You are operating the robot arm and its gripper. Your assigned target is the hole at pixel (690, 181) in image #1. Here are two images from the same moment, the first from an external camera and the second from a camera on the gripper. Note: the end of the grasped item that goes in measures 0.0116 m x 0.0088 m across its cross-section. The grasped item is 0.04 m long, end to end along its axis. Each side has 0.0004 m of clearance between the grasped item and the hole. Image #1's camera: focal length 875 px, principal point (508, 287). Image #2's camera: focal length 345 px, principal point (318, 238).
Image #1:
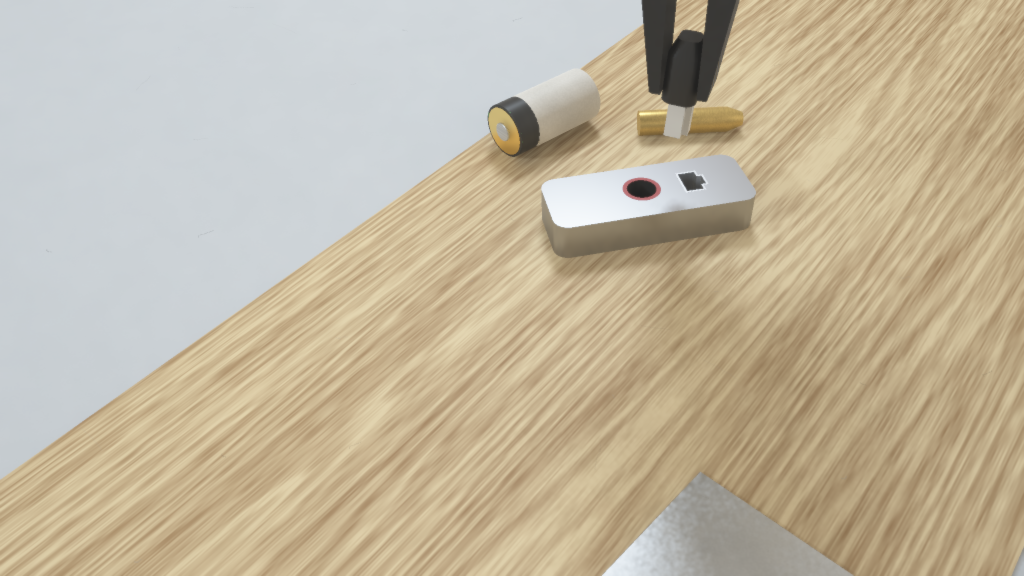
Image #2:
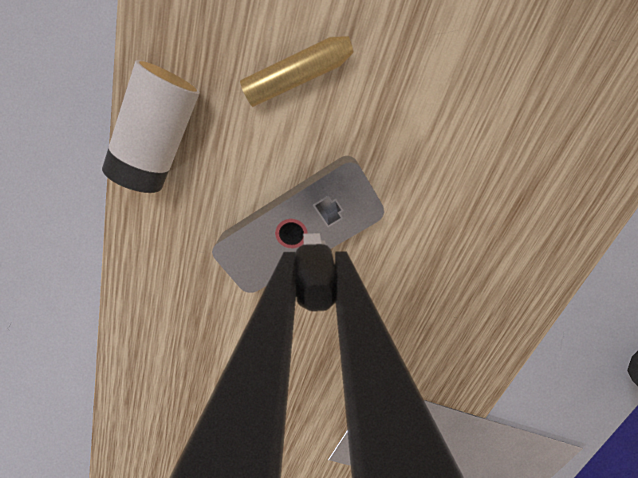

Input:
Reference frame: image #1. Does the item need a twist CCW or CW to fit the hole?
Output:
It needs a 32.6° twist CCW.
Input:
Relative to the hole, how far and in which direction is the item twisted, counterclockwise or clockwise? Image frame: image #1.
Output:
It's twisted 32.6° clockwise.
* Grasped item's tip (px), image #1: (674, 130)
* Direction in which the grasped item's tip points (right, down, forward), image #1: [-0.02, 0.74, 0.67]
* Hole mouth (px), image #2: (328, 211)
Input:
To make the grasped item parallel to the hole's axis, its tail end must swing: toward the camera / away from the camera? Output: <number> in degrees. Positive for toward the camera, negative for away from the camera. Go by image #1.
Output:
1.3
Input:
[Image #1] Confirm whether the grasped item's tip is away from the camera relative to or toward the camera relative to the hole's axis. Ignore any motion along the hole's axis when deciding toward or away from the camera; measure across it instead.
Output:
Toward
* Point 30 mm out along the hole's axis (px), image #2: (330, 236)
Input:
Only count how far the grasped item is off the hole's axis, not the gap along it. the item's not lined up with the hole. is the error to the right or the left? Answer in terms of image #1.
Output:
to the left
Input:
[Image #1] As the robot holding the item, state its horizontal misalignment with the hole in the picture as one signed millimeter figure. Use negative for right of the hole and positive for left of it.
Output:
+9 mm
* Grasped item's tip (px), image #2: (311, 246)
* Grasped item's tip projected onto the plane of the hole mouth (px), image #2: (312, 222)
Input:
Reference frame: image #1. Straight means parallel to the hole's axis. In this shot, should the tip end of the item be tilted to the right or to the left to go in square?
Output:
It should be tilted to the right.
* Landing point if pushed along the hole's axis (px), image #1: (669, 185)
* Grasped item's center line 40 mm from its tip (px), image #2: (317, 297)
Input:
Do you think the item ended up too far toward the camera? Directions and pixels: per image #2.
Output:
No
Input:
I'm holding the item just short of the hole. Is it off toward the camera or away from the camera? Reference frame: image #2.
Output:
It's off away from the camera.
